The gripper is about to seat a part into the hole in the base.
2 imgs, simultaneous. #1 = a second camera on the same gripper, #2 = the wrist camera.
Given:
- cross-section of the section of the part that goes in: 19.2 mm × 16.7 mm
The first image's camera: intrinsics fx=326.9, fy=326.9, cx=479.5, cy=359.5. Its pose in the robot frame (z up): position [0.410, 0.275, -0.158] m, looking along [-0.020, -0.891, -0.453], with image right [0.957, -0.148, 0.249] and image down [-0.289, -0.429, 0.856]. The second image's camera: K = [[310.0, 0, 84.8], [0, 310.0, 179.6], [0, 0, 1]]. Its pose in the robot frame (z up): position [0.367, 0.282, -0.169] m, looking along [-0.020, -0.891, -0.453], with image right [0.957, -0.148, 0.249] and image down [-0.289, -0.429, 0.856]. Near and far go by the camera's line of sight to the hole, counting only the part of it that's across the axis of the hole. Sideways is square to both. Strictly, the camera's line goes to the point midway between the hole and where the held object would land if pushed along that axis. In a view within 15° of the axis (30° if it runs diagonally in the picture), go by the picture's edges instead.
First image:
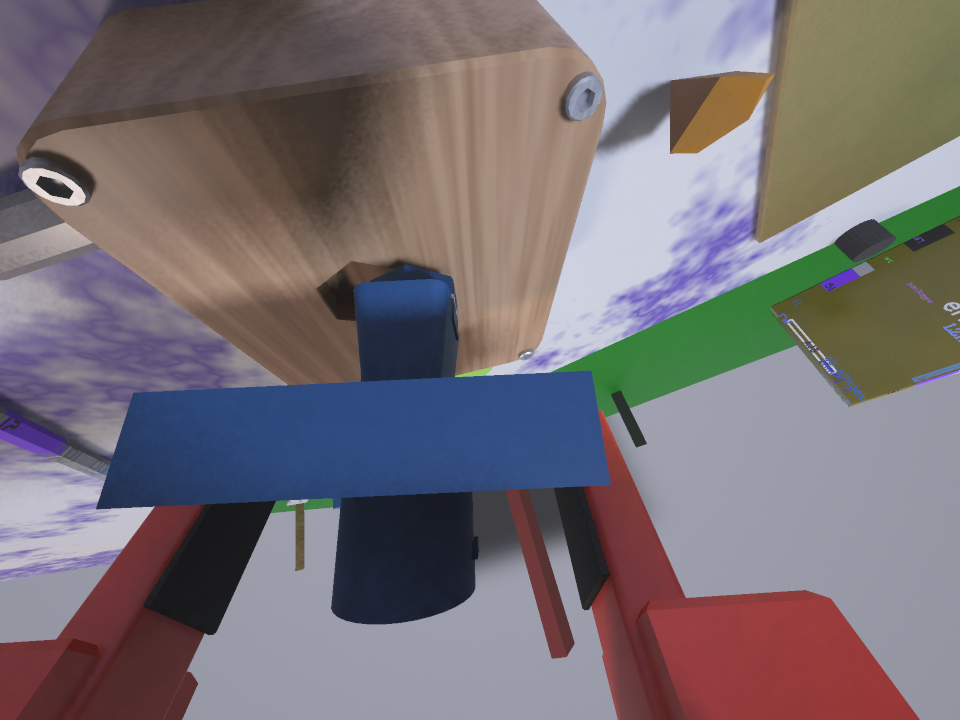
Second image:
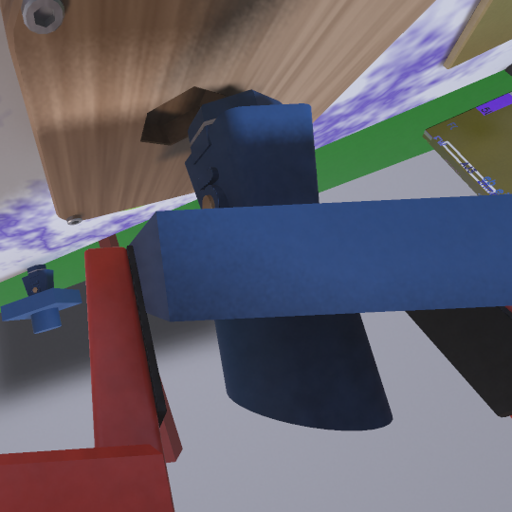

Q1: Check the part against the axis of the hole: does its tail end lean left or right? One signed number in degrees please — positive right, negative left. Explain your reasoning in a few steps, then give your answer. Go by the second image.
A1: Leading end at [231, 114]
50 mm back along its center line: [293, 377]
If it were straight, that would be at [388, 374]
The difference has a component of 90.5 px left
At about 7.34 px/mm, that's 90.5 / 7.34 = 12.3 mm
Its tail end leans asin(12.3 / 50) = 14° that way, so its leading end points right
=> -14

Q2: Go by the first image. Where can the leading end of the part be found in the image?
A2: [415, 291]

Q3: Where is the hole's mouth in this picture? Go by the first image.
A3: [369, 296]

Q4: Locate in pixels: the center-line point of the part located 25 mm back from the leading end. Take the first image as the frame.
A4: [412, 410]

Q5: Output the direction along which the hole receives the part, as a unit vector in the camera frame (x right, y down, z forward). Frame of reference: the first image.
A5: [-0.25, -0.86, 0.45]

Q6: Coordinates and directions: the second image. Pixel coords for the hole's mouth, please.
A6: [181, 119]

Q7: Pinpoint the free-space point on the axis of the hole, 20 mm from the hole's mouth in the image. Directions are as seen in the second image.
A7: [220, 197]

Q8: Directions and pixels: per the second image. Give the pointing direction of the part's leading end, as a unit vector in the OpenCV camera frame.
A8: [-0.04, -0.94, 0.34]

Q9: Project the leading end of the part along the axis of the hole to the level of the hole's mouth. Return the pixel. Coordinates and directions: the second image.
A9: [225, 104]

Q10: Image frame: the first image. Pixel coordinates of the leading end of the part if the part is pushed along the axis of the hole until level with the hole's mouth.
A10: [413, 280]

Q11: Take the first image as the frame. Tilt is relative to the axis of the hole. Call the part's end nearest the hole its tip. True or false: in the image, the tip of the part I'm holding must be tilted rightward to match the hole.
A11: False

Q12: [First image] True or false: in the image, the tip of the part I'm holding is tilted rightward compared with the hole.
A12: True

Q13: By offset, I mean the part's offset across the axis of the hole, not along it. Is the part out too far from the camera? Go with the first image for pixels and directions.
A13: No

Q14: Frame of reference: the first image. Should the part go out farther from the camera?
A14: Yes
